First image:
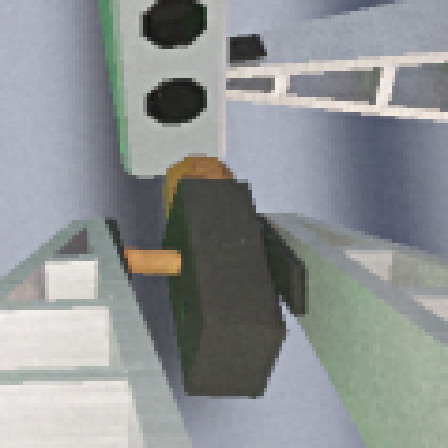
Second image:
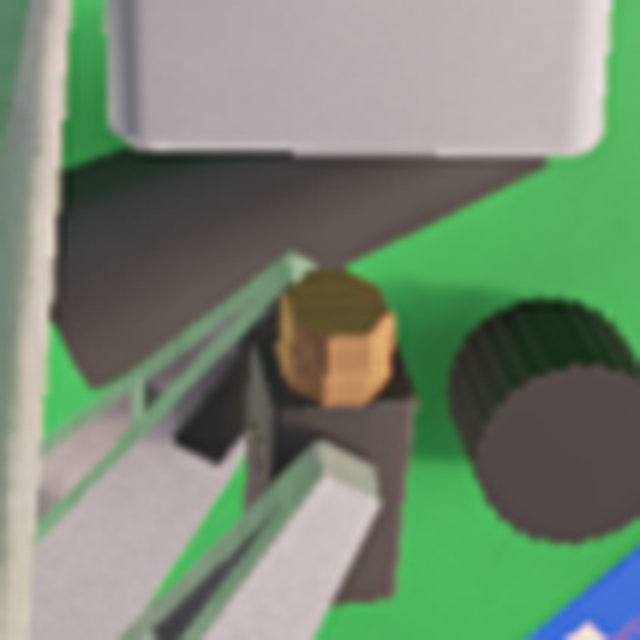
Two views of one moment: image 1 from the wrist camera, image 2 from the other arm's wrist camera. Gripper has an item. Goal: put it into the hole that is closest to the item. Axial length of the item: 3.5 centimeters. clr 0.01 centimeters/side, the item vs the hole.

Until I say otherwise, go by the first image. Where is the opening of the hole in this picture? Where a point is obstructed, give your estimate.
[176, 102]
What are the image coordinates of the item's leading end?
[197, 179]
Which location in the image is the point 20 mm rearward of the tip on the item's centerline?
[216, 275]
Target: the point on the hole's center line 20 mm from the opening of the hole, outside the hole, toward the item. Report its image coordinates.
[194, 183]
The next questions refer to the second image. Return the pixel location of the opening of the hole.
[388, 106]
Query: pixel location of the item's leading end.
[337, 302]
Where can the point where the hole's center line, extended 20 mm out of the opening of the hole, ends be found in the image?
[383, 276]
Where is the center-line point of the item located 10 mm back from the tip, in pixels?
[331, 380]
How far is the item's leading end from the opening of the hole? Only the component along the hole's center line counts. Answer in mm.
23.5 mm
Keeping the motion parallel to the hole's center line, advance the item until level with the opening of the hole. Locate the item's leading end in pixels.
[341, 104]
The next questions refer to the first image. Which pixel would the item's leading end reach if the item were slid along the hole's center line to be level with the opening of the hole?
[175, 82]
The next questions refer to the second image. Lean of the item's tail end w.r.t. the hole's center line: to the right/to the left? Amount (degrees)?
3 degrees left
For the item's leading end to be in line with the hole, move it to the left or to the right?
right
